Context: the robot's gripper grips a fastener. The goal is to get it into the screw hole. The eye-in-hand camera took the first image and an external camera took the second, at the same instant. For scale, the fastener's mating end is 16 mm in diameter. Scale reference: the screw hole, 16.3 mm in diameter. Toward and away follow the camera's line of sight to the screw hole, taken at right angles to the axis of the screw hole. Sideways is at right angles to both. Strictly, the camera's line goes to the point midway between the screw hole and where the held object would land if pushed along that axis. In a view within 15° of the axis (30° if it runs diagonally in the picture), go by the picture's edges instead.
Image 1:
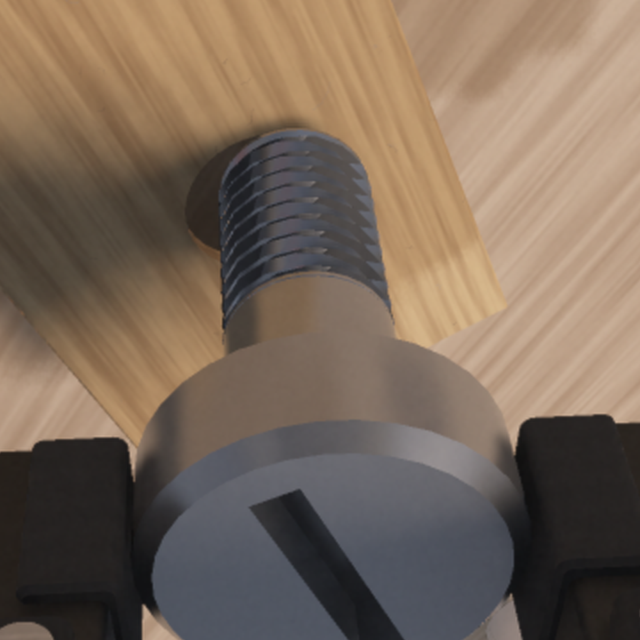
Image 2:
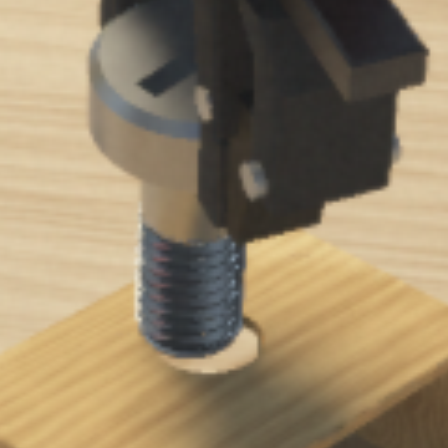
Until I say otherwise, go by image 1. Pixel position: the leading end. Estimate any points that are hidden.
(294, 192)
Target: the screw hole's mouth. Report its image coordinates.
(261, 203)
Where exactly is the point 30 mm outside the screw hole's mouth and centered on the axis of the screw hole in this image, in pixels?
(346, 401)
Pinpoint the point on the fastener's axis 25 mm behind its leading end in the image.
(310, 353)
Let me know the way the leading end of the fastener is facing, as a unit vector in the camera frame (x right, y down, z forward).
[-0.04, -0.74, 0.67]
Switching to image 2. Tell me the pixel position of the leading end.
(188, 322)
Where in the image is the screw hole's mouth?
(209, 340)
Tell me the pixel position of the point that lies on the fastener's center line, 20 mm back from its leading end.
(192, 222)
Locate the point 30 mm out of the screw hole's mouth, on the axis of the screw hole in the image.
(206, 161)
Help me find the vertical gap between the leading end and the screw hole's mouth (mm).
1.7
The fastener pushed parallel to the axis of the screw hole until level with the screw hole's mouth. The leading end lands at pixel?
(189, 332)
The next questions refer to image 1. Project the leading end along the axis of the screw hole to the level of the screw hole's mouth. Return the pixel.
(289, 182)
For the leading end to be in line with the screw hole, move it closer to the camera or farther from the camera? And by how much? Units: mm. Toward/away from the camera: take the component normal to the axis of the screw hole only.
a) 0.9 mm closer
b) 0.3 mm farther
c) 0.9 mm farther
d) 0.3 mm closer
c
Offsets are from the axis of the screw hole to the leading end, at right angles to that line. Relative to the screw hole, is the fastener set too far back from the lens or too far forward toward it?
Too far forward toward the lens, 0.9 mm.
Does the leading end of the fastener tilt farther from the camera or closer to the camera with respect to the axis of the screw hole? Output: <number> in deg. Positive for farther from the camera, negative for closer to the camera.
+6
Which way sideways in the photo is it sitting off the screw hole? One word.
right
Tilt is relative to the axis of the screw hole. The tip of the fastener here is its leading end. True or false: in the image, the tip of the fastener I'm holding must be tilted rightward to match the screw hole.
False
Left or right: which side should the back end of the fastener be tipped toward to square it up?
Right
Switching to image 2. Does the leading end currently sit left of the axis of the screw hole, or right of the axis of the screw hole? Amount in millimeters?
2.9 mm left
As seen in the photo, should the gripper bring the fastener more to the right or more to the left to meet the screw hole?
It should bring it more to the right.
